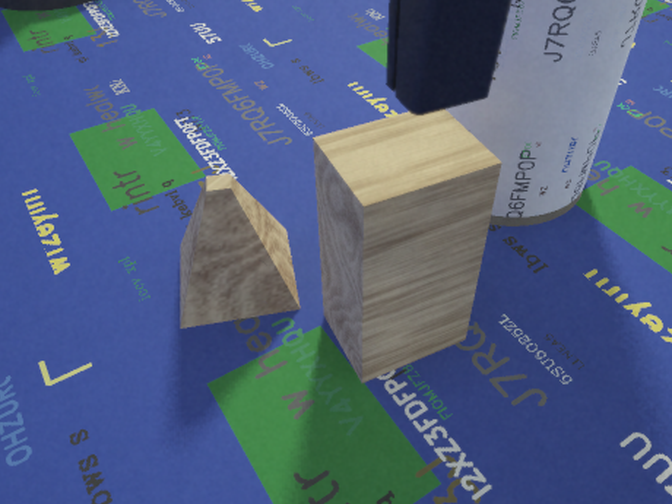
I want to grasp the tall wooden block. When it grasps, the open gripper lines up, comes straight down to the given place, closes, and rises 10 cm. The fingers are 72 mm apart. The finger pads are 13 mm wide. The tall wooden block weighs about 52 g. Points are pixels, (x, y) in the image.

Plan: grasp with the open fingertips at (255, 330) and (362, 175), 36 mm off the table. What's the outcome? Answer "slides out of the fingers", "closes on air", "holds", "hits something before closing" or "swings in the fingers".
slides out of the fingers
